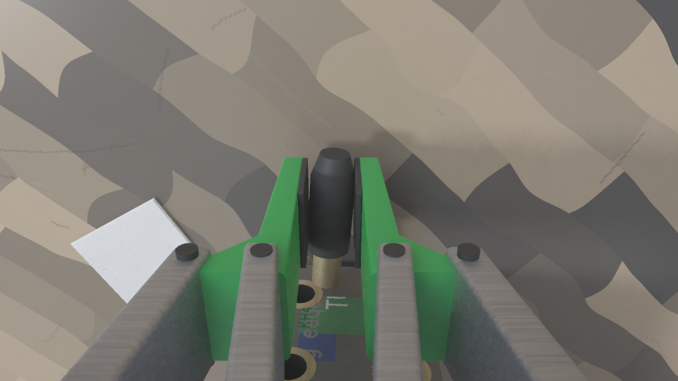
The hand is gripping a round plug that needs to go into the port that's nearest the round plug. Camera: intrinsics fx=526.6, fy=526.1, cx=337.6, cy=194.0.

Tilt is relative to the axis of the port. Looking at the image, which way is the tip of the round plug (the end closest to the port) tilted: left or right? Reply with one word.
left

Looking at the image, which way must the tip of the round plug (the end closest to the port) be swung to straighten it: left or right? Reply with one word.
right

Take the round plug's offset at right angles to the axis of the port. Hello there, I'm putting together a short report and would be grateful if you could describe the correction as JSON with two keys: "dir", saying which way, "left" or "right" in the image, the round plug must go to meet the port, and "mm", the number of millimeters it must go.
{"dir": "left", "mm": 8.2}
